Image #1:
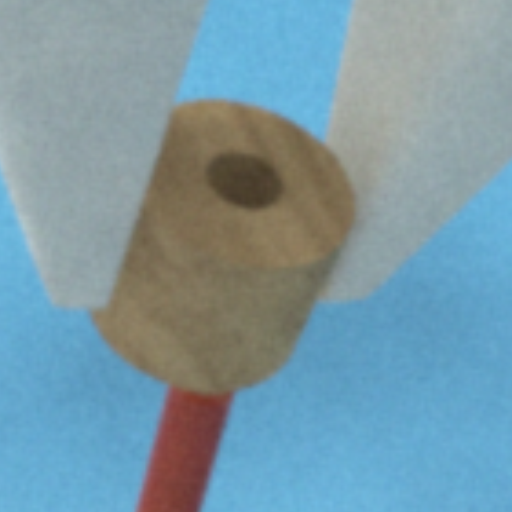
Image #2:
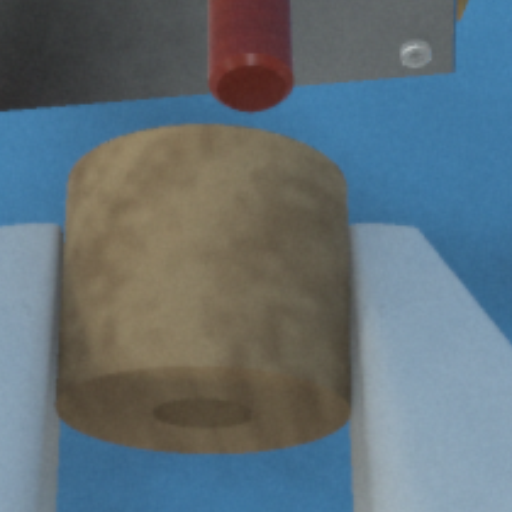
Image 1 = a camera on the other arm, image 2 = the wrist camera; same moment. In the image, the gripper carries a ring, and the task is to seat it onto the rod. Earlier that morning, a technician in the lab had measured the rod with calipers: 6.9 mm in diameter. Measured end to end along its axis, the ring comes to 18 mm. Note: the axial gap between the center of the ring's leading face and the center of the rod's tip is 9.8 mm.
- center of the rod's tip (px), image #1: (204, 379)
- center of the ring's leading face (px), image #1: (193, 308)
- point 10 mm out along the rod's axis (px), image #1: (225, 301)
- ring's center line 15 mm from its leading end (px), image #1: (234, 205)
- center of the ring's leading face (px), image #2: (207, 188)
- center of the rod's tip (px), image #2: (251, 89)
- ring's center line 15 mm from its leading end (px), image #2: (203, 370)
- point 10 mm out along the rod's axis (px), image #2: (253, 185)
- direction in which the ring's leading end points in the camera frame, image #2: [0.02, -0.94, 0.34]
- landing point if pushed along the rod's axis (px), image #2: (207, 94)
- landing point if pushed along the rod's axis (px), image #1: (173, 384)
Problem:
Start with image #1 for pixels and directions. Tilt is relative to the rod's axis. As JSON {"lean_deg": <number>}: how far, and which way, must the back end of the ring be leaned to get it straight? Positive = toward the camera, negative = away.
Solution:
{"lean_deg": -12}
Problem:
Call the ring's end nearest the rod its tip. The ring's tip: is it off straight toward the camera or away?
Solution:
Away, by 12°.
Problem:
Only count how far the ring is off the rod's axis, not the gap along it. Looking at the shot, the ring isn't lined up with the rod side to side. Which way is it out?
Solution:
Left
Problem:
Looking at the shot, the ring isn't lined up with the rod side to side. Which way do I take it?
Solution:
Right
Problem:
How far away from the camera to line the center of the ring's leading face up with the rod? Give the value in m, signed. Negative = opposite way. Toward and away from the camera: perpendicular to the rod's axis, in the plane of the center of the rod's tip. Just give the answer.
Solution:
0.0022
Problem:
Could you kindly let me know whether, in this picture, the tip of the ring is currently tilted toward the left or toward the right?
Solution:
The tip is tilted toward the left.
